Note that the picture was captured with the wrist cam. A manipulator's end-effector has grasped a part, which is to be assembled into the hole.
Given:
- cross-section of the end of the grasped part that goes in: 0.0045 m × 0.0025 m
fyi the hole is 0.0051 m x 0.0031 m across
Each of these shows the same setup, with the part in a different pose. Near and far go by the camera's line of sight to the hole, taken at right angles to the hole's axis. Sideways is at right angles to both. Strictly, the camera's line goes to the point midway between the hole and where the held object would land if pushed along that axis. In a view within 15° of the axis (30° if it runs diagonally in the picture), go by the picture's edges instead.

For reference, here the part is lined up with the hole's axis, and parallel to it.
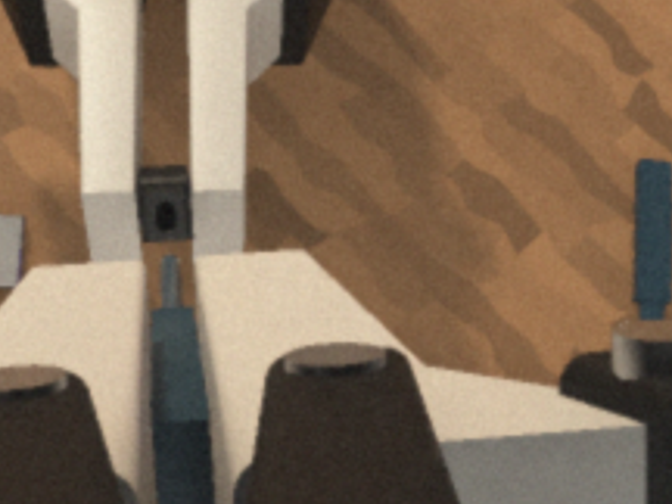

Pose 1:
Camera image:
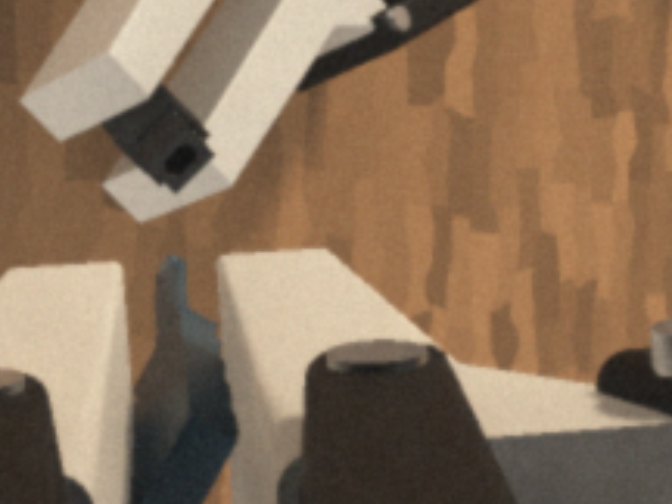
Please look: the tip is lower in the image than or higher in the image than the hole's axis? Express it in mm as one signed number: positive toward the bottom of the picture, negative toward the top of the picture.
7
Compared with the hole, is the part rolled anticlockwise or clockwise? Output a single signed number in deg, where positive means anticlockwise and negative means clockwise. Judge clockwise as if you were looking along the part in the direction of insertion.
16.5
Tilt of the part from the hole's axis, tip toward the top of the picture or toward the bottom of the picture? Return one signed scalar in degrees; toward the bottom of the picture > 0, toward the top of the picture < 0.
11.4
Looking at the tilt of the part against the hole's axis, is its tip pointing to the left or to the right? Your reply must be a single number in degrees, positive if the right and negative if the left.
11.0
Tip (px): [169, 271]

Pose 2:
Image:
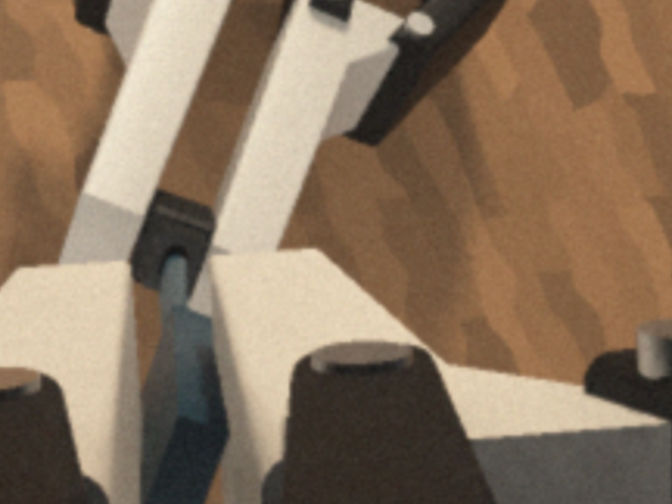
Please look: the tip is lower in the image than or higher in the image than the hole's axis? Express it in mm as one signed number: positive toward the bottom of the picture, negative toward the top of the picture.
0
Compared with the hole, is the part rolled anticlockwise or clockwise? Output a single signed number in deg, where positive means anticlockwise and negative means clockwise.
0.0
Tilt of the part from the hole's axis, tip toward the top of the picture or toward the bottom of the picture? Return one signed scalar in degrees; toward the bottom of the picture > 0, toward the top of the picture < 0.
0.1
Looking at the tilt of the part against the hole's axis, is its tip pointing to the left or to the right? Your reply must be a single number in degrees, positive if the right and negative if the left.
0.2
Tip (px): [172, 272]

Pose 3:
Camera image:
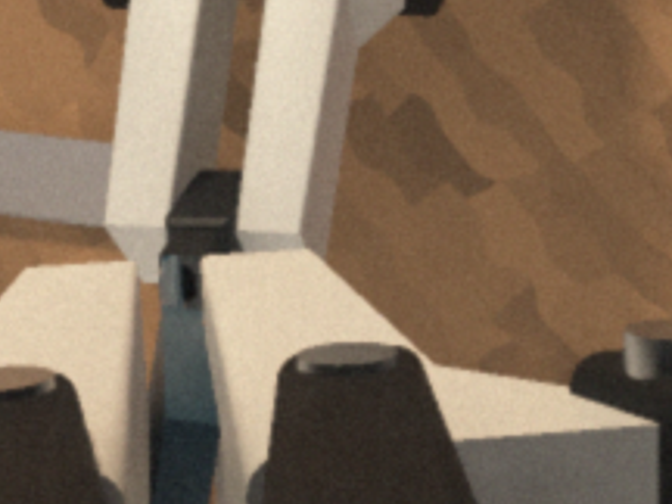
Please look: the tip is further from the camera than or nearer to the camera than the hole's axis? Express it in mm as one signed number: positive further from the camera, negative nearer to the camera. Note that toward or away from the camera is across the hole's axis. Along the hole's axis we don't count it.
-4
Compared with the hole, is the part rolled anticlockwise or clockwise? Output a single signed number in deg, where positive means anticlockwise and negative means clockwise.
-12.6
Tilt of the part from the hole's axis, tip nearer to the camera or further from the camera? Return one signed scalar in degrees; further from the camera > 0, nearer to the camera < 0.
17.0
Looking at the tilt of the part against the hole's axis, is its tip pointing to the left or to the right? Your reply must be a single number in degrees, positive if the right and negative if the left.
-5.6
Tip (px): [169, 271]

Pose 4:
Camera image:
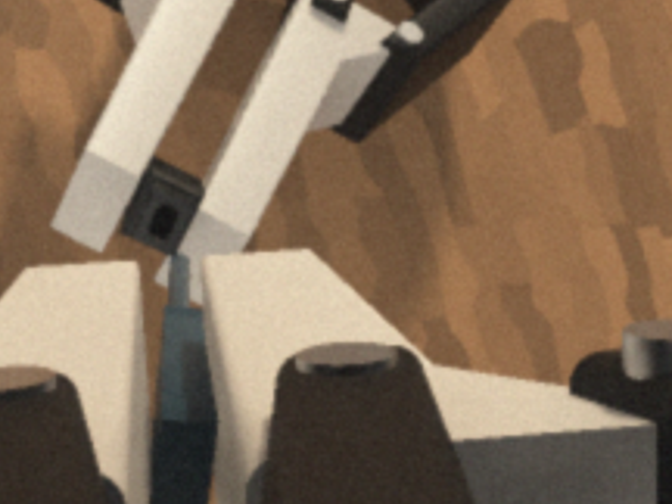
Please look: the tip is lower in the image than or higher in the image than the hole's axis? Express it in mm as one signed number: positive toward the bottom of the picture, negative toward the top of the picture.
3
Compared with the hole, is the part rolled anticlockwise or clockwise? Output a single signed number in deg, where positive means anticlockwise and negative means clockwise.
19.1
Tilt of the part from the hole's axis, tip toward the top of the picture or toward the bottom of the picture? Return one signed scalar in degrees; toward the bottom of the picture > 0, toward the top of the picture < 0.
-0.1
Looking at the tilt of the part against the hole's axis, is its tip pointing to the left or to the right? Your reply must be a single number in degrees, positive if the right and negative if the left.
0.8
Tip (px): [178, 270]

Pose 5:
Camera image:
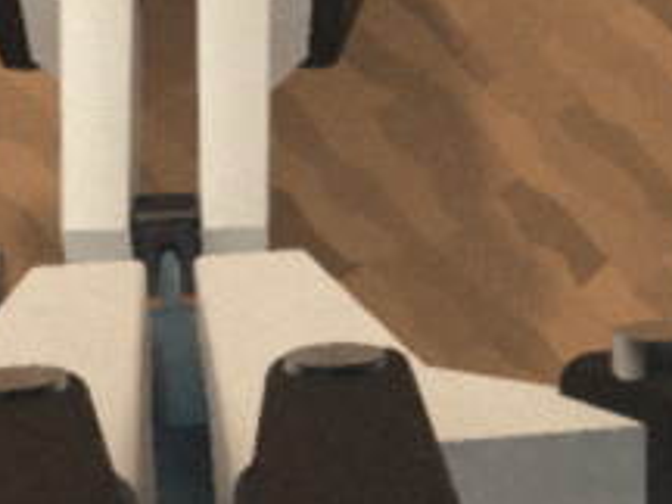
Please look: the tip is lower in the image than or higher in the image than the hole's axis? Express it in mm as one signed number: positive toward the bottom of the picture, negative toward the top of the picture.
0
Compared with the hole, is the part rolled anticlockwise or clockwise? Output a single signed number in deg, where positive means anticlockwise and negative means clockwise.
0.0
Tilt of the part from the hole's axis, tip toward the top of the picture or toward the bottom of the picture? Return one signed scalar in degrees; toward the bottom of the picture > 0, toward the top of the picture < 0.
-0.4
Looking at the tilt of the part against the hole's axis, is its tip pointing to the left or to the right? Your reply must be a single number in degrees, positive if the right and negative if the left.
0.0
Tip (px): [169, 267]

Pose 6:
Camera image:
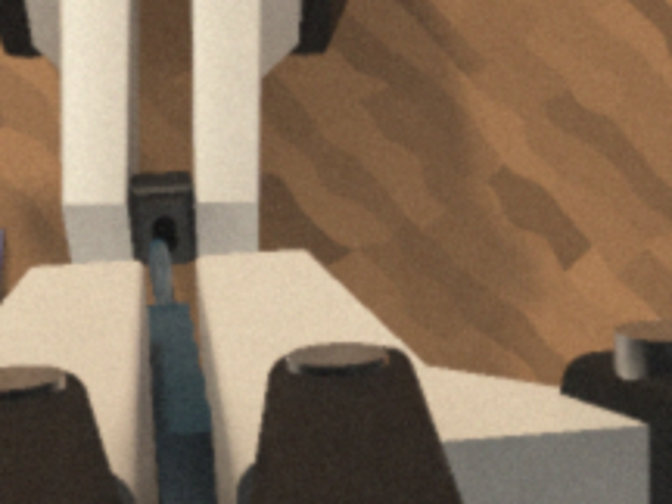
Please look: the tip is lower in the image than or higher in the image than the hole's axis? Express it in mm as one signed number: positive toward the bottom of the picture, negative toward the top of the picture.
1
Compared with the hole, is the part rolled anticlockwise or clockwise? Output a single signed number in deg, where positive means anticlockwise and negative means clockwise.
0.0
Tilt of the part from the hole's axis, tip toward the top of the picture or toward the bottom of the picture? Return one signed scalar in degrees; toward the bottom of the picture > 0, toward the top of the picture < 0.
-2.0
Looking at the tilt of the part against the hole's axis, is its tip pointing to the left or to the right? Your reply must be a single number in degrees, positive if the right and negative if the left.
-1.1
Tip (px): [159, 256]

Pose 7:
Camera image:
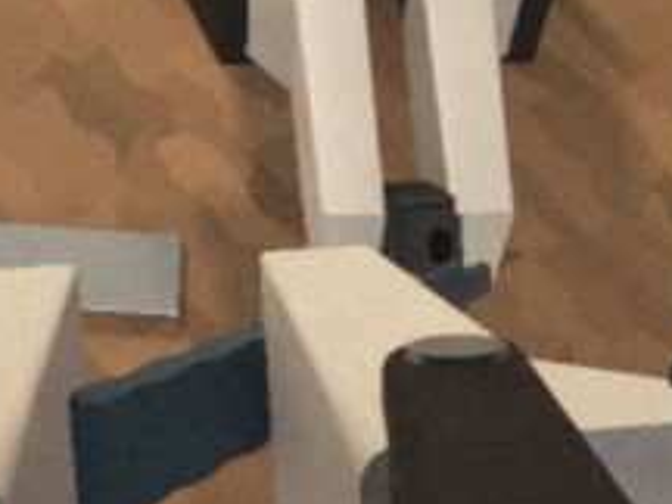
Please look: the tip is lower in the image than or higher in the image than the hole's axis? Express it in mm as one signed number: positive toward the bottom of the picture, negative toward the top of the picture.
1
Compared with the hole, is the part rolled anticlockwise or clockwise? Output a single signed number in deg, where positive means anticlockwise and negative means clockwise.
0.0
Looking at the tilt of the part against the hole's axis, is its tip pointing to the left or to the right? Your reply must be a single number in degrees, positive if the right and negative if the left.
31.1
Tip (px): [482, 278]
